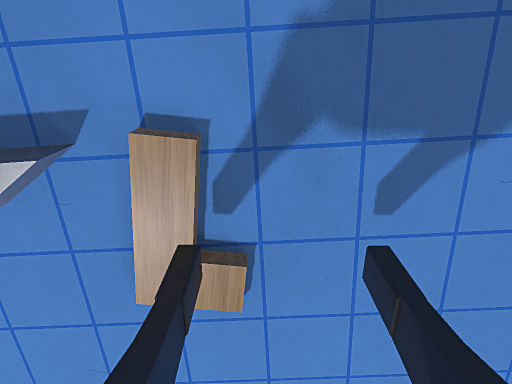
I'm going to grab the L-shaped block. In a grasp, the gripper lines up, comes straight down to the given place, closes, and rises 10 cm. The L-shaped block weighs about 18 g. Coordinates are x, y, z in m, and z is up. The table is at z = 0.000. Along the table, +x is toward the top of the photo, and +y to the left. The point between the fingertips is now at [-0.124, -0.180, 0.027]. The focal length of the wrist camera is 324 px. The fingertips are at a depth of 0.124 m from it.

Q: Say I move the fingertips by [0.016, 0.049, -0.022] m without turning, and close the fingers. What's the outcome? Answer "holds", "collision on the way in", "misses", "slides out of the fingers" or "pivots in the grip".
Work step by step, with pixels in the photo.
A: Open fingertips: [91, 200] and [237, 200]
Their height above the table: 0.006 m
Way in: clear.
The fingers overlap it by 0.005 m from their tips.
Width at the pads: 0.026 m
Once gripped, the pads press on it about 5° from head-on.
Weight: about 18 g
Center of mass: [179, 238], 0.019 m horizontally from the middle of where it's gripped
The pads can hold that.
Answer: holds
